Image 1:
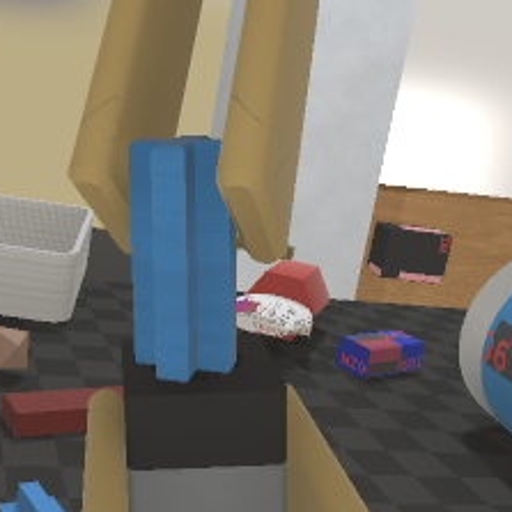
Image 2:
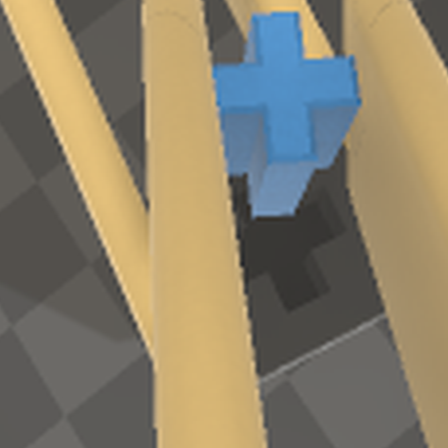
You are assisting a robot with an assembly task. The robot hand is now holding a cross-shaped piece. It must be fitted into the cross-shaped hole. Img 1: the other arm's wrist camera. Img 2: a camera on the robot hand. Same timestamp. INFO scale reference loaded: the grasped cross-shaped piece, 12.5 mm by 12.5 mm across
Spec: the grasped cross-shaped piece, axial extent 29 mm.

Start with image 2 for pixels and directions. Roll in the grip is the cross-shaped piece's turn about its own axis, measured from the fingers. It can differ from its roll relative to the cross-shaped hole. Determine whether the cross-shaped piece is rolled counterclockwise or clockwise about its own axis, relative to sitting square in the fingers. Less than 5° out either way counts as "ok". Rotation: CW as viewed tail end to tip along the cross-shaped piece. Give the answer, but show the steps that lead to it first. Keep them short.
Across its tip, its midline runs from (209, 156) to (321, 147)
Square in the fingers, that would run from (209, 154) to (321, 149)
So it's rolled about 1° counterclockwise
Final answer: ok
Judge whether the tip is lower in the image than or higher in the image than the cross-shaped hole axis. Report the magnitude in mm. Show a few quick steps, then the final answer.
Tip at (265, 151), cross-shaped hole at (278, 237)
Gap along the axis ≈ 2.9 mm
Pushed straight in, it lands at (263, 157)
Its miss has a component of 80.0 px toward the top of the picture
Scale that way ≈ 10.23 px/mm
Offset = 80.0 / 10.23 = 7.8 mm
Final answer: higher, 7.8 mm
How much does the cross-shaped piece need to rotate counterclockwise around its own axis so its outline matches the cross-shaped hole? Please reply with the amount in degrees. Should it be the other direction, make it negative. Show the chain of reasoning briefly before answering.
Across its tip, its midline runs from (209, 156) to (321, 147)
Matched to the cross-shaped hole, that would run from (214, 176) to (314, 127)
So it's rolled about 21° clockwise
Final answer: +21
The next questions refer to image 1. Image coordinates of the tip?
(186, 363)
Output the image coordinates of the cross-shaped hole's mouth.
(197, 362)
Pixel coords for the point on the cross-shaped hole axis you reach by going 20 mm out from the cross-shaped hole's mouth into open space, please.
(195, 222)
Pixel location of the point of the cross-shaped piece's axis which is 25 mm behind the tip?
(182, 173)
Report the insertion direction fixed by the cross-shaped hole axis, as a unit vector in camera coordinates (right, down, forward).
[0.04, 0.97, 0.23]
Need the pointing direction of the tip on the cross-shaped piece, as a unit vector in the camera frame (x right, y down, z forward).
[0.04, 0.97, 0.23]
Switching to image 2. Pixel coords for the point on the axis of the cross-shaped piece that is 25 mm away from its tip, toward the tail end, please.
(281, 95)
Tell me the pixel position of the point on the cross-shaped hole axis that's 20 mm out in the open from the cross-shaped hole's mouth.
(293, 205)
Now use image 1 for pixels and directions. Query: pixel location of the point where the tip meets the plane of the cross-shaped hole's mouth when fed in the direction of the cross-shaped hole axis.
(186, 384)
